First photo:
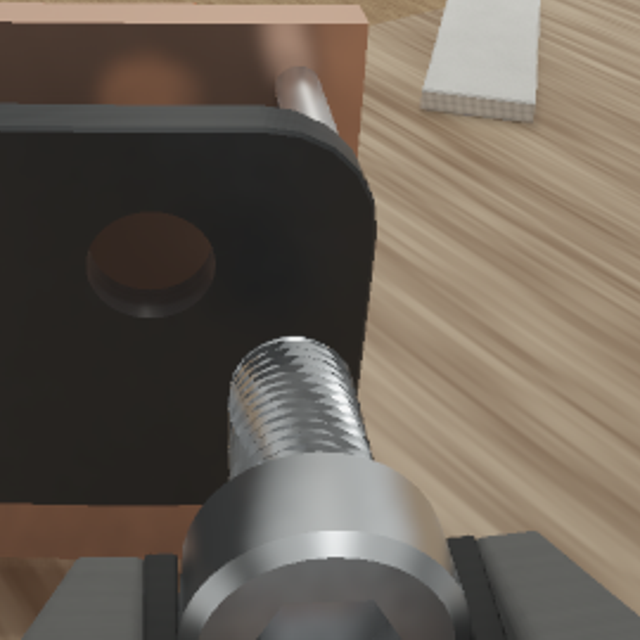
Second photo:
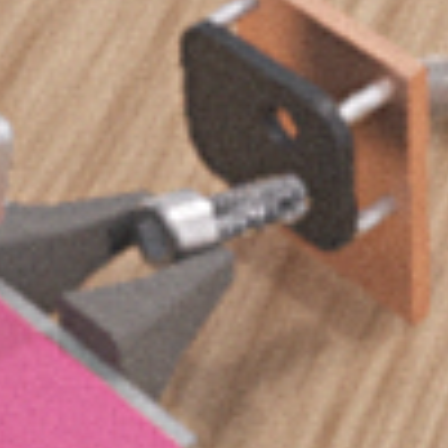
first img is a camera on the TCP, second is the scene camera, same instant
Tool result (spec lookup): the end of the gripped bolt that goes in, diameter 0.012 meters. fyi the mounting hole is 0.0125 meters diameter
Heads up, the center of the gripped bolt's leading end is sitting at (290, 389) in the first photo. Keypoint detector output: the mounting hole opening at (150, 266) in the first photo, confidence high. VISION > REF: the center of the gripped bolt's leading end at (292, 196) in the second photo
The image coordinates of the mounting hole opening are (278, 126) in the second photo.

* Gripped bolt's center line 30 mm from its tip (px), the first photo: (313, 561)
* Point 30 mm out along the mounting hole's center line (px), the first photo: (157, 484)
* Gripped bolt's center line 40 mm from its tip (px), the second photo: (159, 236)
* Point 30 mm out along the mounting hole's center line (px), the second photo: (185, 185)
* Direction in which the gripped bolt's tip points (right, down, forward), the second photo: [0.77, -0.24, 0.59]
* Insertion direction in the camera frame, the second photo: [0.73, -0.48, 0.48]
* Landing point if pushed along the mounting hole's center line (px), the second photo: (317, 180)
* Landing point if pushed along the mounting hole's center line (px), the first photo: (281, 338)

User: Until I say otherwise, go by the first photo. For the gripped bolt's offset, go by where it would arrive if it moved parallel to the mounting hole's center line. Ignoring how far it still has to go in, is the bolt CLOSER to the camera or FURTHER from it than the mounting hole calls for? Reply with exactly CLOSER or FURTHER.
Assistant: FURTHER

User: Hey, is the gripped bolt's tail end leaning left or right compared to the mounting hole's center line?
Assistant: Left

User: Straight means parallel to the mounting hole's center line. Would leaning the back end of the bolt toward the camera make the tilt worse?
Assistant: Yes

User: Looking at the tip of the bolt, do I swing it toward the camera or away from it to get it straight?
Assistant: Toward

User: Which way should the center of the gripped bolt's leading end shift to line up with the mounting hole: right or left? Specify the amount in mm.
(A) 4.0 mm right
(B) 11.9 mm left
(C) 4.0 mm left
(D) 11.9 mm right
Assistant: B

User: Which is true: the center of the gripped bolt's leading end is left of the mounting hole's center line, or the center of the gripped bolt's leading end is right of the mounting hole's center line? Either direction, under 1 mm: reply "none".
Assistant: Right
